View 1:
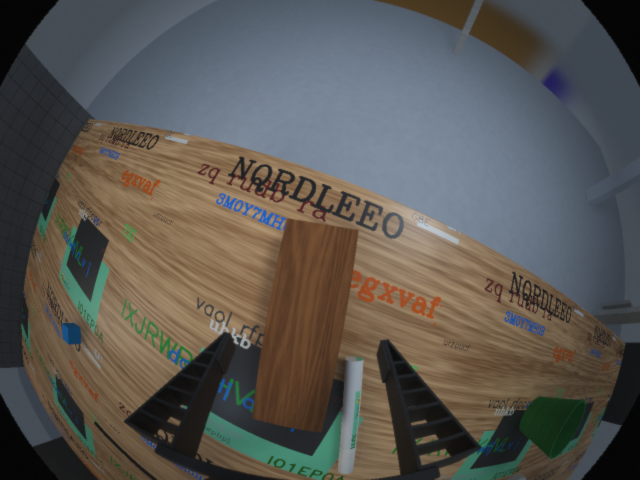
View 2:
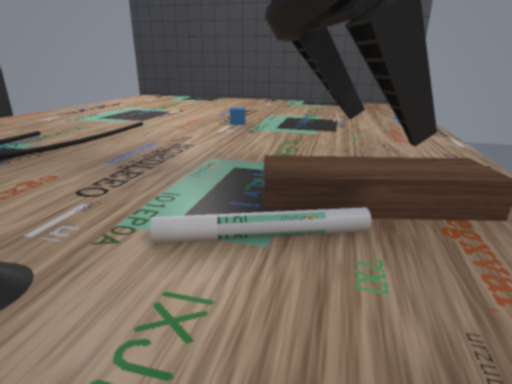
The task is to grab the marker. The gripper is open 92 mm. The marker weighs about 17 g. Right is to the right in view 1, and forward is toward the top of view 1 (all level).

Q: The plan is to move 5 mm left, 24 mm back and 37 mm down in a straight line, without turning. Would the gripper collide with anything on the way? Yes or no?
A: No
